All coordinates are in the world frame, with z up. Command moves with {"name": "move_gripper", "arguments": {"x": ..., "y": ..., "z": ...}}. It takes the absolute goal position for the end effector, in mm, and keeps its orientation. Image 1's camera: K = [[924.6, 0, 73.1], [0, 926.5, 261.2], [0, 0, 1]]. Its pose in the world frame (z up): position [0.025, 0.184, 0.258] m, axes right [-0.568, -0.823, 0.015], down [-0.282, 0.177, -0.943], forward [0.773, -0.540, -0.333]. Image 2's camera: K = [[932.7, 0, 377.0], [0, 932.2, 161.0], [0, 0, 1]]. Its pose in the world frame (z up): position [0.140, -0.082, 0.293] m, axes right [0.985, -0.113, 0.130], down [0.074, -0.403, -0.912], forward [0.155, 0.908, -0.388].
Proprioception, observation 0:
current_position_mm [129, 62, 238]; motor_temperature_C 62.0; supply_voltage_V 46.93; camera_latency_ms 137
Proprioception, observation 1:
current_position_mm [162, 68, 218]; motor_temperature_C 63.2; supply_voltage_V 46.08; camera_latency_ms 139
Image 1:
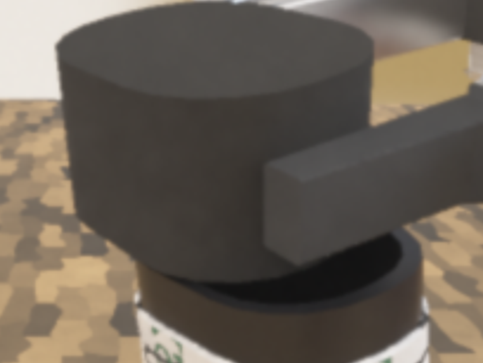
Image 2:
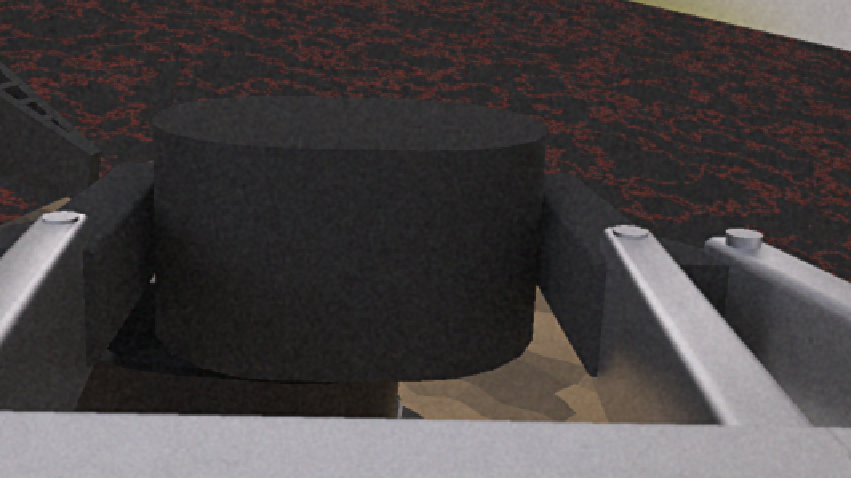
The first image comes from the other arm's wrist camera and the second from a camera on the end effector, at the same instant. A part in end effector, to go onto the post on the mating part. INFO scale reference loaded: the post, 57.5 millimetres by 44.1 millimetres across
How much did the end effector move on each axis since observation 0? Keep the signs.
[33, 6, -20]

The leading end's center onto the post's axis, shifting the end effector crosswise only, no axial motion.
{"name": "move_gripper", "arguments": {"x": 144, "y": 70, "z": 218}}
